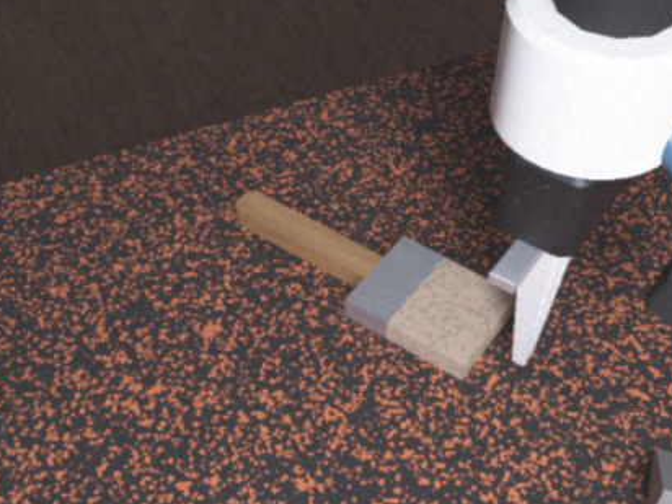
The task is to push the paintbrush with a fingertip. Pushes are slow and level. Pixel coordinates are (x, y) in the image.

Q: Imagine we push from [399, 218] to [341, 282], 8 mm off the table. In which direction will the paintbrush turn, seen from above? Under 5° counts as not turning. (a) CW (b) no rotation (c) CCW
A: c
